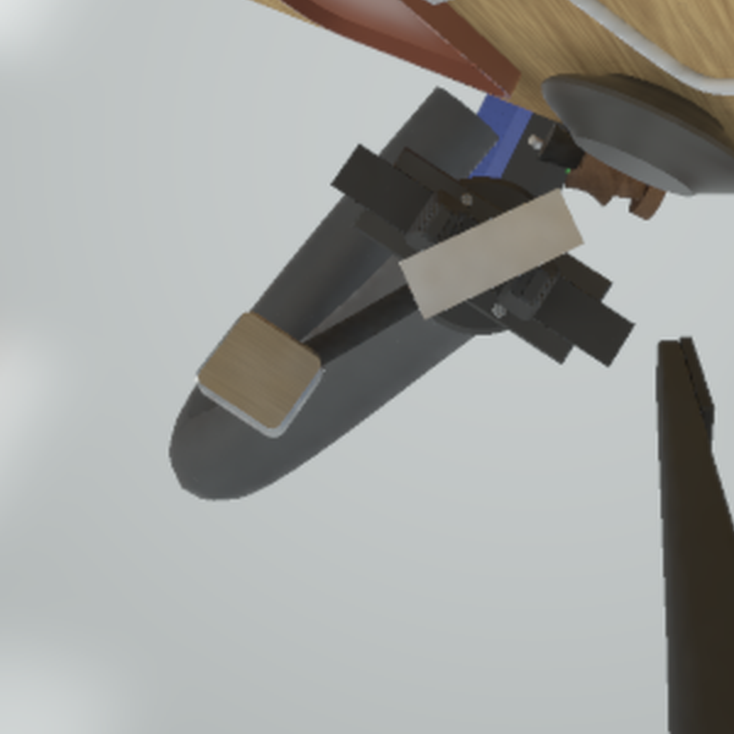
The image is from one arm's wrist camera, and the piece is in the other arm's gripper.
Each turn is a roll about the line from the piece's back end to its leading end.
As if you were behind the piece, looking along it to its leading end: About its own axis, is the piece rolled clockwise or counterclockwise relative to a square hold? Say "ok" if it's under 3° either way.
counterclockwise
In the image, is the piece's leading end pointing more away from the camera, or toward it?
toward
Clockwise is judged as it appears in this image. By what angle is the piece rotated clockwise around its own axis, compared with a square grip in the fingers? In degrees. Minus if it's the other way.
32
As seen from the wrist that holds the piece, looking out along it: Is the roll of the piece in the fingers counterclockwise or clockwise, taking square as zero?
counterclockwise
